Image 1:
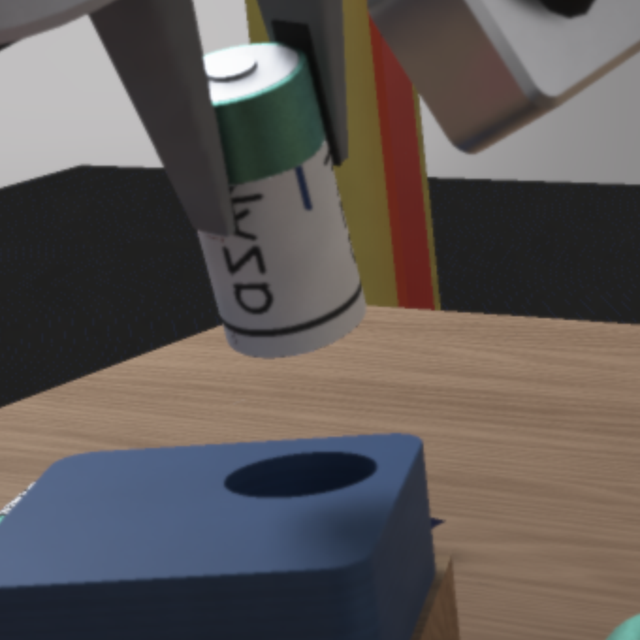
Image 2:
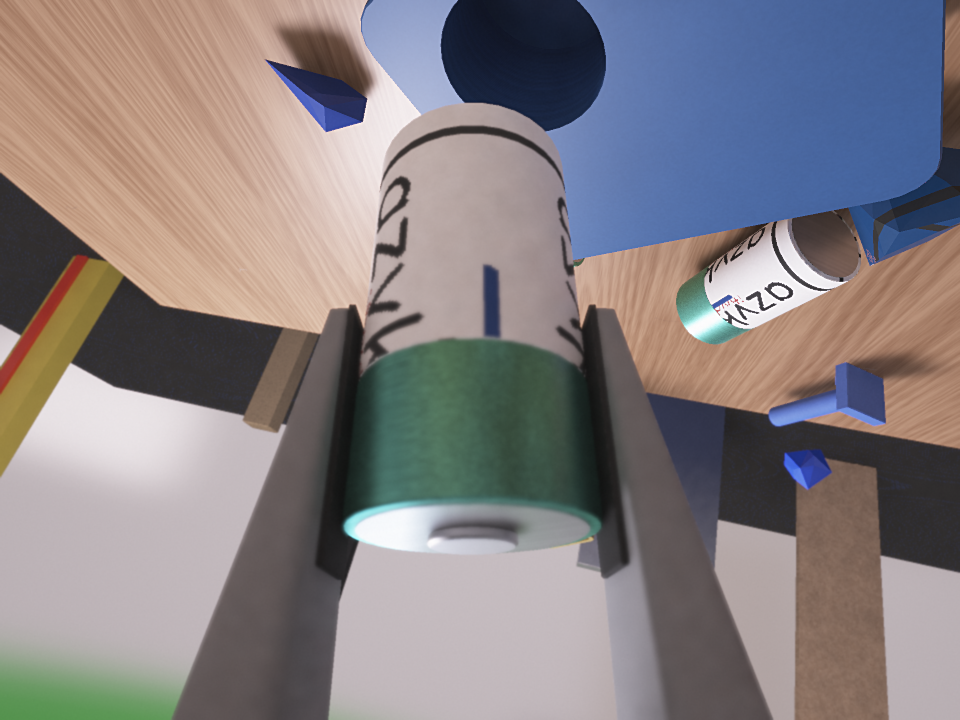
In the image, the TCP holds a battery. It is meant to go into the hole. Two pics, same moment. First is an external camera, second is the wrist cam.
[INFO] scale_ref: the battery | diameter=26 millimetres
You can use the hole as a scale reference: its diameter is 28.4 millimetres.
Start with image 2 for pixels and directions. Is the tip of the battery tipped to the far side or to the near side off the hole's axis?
far side
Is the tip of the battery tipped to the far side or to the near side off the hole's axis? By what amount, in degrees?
8° to the far side
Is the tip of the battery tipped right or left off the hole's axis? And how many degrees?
13° left
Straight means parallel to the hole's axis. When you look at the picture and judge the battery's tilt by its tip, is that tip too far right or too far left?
The tip is too far left.
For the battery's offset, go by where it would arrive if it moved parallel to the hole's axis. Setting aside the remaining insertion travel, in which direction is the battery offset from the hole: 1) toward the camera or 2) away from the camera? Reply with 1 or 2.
1
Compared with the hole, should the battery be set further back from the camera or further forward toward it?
Further back
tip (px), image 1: (296, 323)
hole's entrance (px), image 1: (300, 474)
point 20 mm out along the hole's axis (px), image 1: (289, 368)
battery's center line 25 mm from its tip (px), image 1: (265, 200)
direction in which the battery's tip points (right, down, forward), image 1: [0.20, 0.89, 0.42]
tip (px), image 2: (472, 180)
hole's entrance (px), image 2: (521, 64)
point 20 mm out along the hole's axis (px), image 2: (494, 150)
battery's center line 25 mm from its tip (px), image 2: (472, 325)
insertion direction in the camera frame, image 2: [0.24, -0.88, 0.40]
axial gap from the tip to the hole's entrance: 28.4 mm
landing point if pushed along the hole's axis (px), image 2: (514, 52)
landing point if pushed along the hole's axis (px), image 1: (313, 473)
